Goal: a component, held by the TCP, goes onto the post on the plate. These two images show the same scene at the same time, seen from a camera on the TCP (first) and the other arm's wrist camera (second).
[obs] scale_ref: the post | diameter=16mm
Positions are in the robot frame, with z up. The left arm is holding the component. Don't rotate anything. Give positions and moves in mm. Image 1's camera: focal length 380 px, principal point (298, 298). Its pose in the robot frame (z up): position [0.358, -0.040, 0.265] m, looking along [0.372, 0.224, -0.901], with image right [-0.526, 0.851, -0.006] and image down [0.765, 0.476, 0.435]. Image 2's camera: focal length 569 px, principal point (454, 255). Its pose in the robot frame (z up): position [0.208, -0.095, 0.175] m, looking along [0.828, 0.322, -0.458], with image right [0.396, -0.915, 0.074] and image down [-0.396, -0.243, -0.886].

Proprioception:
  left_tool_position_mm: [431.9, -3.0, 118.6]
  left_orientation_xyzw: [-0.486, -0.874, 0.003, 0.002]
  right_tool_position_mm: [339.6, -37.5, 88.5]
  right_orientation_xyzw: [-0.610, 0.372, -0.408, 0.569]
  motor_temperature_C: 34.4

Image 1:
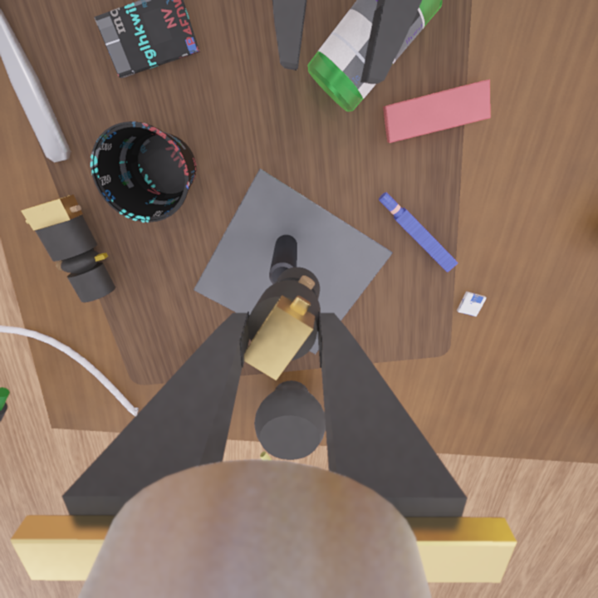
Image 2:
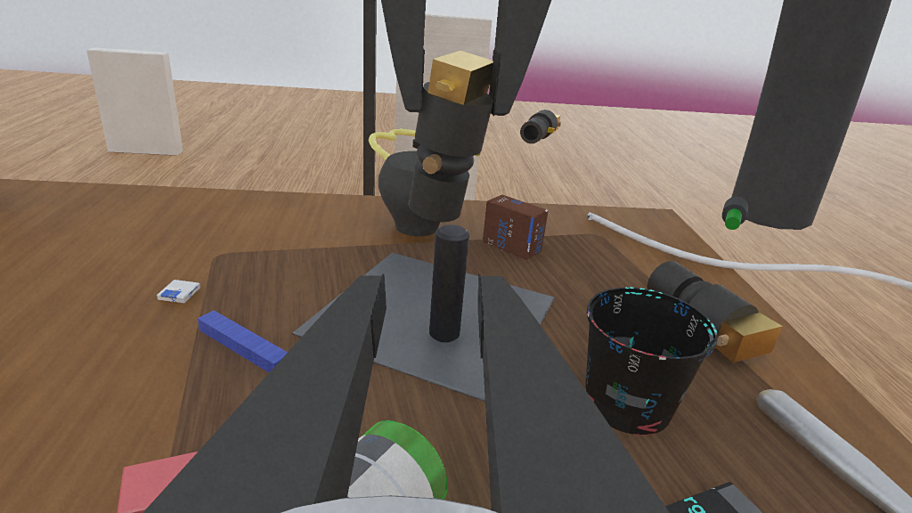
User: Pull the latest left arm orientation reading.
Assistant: [-0.486, -0.874, 0.003, 0.002]

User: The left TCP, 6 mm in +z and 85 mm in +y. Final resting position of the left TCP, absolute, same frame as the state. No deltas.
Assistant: [431.9, 82.0, 124.6]
